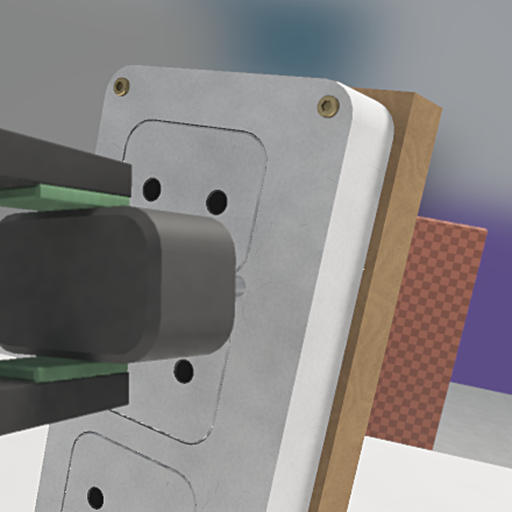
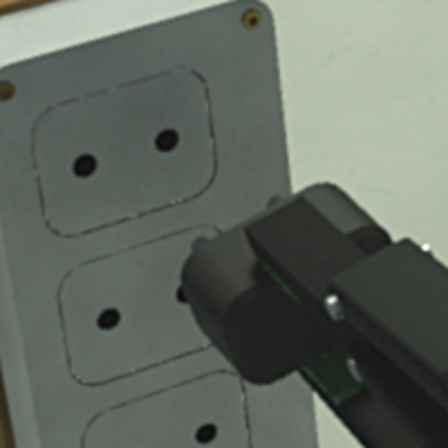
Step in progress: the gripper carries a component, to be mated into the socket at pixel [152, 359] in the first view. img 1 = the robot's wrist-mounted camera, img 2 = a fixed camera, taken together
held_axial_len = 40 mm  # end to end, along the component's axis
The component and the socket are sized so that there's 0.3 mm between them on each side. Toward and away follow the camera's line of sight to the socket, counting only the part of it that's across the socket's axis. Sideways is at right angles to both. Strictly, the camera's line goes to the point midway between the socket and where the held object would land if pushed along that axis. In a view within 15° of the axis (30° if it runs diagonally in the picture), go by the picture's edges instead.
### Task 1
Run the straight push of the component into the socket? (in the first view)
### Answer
No. Roll the component 12° clockwise, as seen from its back end. Move the component 15.7 mm toward the bottom of the picture and 23.8 mm away from the viewer. Then slide it straight in.
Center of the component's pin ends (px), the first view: (198, 285)
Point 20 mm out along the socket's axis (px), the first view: (95, 365)
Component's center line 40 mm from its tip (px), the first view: (60, 284)
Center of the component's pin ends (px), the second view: (237, 223)
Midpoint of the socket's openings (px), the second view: (148, 305)
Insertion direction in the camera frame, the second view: [-0.49, -0.43, 0.76]
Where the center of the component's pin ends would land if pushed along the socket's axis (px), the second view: (211, 197)
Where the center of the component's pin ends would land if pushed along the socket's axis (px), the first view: (233, 286)
